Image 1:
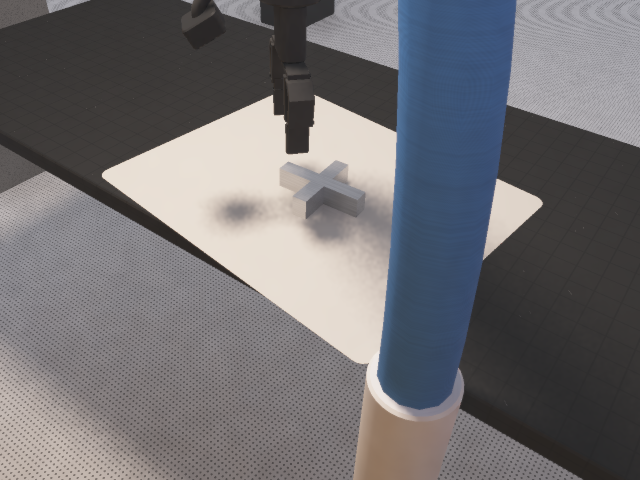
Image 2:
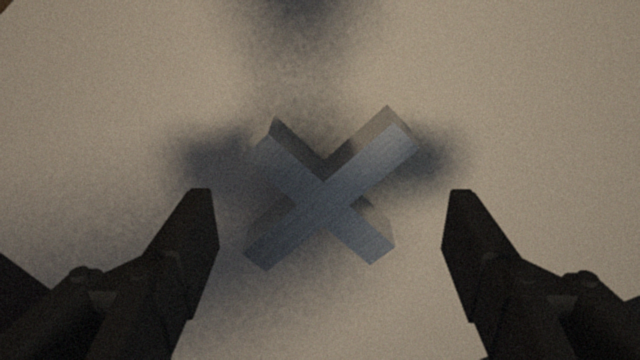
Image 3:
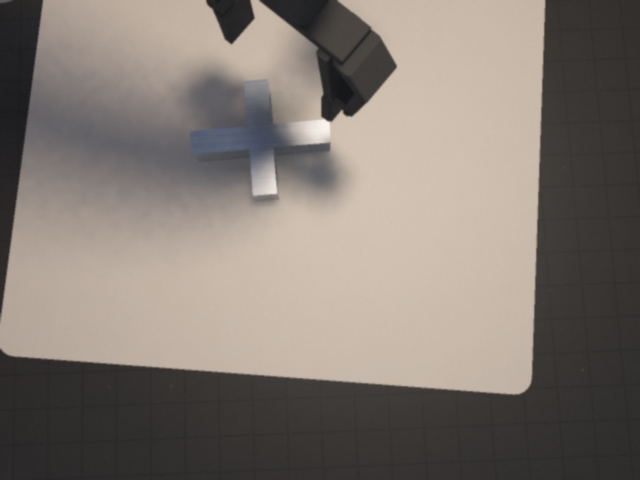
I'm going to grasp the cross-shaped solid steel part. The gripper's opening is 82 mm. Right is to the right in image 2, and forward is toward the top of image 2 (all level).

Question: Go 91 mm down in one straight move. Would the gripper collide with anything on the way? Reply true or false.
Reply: true
